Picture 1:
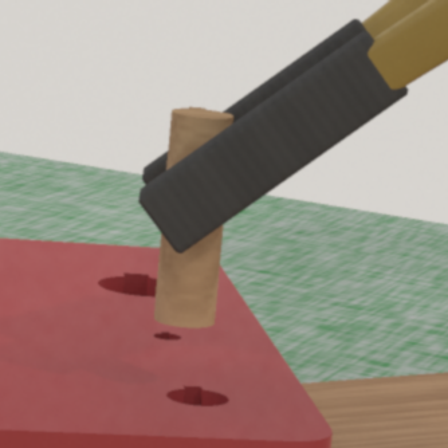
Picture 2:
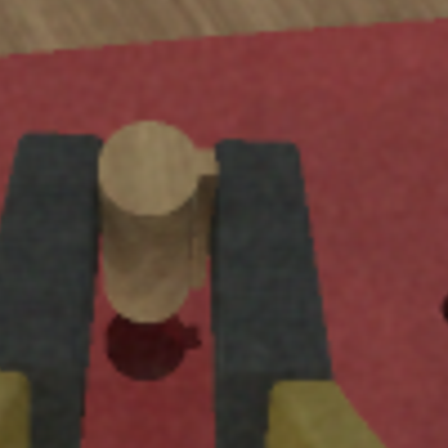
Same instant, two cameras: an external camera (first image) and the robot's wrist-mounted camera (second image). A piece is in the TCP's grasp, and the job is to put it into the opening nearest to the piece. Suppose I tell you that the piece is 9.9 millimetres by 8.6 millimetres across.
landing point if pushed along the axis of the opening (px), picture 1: (177, 395)
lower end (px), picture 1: (184, 320)
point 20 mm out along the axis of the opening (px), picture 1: (210, 261)
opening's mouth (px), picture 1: (197, 397)
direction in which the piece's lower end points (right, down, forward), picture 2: [-0.05, 0.33, 0.94]
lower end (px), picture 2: (147, 282)
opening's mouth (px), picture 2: (146, 341)
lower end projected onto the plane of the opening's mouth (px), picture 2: (146, 316)
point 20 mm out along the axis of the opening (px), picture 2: (146, 281)
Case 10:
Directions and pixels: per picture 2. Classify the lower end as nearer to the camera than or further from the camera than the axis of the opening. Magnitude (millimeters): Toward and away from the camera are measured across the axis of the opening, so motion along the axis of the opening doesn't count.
further, 2.9 mm
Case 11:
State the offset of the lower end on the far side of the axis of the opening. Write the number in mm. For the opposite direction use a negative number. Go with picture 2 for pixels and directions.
2.9
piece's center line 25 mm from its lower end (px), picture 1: (199, 146)
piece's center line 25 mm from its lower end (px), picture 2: (148, 188)
